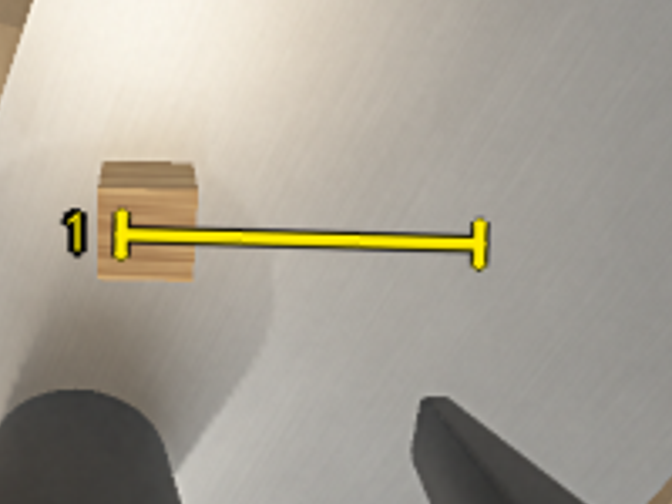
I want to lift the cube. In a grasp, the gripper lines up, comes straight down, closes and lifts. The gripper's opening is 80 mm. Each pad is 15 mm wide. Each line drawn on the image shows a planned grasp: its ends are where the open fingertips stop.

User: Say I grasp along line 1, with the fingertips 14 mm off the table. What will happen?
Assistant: A finger hits the cube on the way in.
